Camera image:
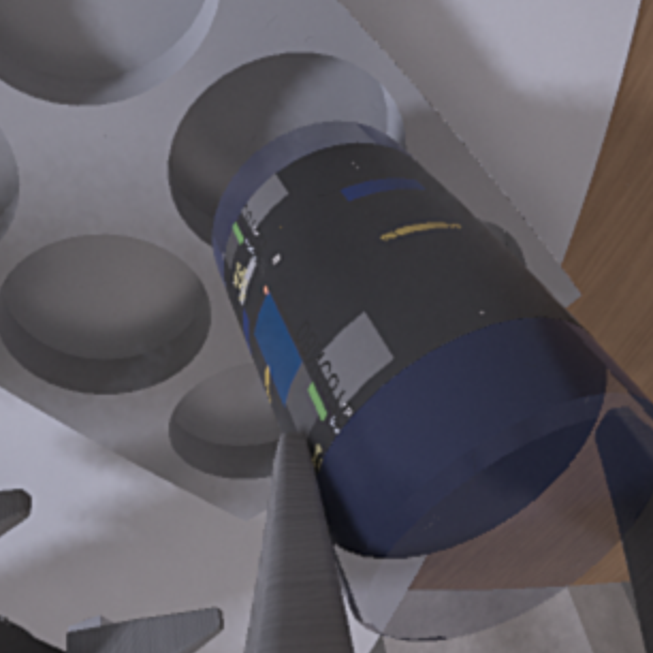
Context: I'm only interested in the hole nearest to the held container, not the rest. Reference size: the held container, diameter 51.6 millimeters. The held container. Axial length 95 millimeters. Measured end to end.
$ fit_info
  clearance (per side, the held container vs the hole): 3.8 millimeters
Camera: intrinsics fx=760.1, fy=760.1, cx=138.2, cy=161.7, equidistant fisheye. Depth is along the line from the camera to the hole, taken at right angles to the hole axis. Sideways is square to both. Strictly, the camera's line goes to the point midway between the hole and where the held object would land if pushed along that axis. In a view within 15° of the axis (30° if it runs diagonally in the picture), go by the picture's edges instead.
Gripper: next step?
Swing the held container's back end 7° left and 3° to the far side, pivoting on its leading end. Move the held container 8 mm to the near side. Then slide it straight in.

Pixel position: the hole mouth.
(290, 166)

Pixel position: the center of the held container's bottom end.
(319, 222)

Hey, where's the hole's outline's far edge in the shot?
(323, 254)

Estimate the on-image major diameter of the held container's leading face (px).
204 px

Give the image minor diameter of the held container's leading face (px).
166 px

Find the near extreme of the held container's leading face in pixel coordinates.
(285, 137)

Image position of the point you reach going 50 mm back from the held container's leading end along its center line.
(407, 355)

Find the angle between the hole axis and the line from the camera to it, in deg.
33°

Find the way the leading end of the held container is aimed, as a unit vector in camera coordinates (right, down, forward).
[-0.12, -0.41, 0.91]

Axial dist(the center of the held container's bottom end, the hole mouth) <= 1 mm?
No

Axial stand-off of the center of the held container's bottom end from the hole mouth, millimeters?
14 mm

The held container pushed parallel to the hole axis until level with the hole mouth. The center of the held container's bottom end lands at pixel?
(306, 189)

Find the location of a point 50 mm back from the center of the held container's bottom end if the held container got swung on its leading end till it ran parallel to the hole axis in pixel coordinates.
(376, 379)
